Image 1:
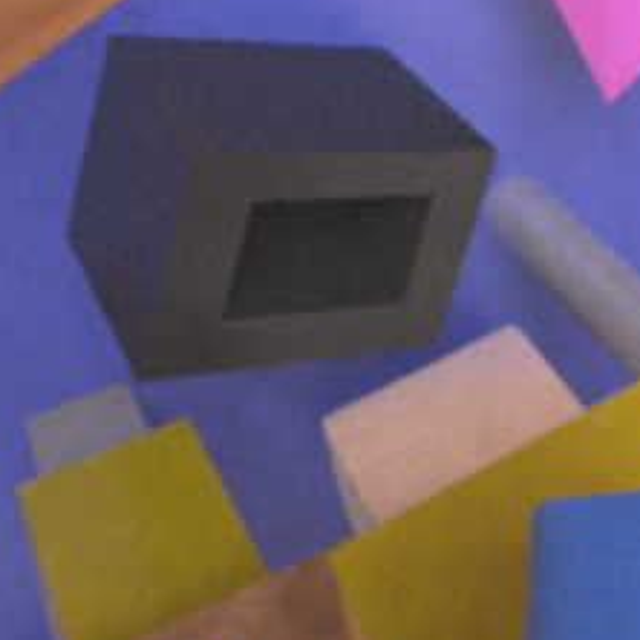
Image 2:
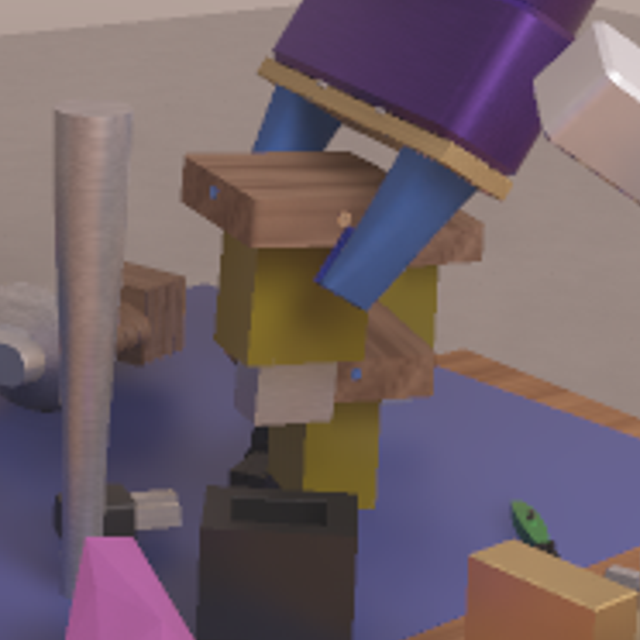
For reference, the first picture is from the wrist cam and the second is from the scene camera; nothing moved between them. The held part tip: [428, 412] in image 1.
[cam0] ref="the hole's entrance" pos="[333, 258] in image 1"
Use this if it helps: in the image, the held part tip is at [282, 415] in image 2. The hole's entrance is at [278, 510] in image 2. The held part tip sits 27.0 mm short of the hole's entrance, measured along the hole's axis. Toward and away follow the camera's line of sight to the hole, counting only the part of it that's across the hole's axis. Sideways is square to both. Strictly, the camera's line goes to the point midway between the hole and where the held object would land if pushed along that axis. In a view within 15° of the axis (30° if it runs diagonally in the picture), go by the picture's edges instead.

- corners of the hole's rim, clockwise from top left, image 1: [254, 203], [437, 196], [403, 305], [222, 324]
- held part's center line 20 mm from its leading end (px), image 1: [514, 544]
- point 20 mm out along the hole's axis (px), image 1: [406, 351]
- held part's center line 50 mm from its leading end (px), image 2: [298, 241]
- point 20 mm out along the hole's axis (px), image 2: [281, 443]
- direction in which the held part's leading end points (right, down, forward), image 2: [-0.09, 0.98, 0.18]
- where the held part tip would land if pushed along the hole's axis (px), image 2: [278, 506]
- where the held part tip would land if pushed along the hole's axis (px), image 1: [327, 279]

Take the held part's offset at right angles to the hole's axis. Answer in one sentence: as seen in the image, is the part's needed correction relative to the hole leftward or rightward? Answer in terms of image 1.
Its needed correction is rightward.

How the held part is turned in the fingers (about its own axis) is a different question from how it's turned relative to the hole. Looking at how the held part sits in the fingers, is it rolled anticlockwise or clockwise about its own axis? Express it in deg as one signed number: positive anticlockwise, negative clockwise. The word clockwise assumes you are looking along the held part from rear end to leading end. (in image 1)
-1.4

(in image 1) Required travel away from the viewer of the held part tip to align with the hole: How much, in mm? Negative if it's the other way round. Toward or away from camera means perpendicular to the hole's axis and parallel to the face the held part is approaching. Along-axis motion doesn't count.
-2.4

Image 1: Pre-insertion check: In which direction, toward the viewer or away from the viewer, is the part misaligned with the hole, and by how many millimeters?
Away from the viewer, 2.4 mm

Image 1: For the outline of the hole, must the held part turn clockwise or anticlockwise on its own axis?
clockwise

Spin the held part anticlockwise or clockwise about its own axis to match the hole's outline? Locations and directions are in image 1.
clockwise

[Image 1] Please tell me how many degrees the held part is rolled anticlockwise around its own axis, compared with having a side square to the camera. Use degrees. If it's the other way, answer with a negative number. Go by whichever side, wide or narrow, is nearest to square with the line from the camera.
-14.5
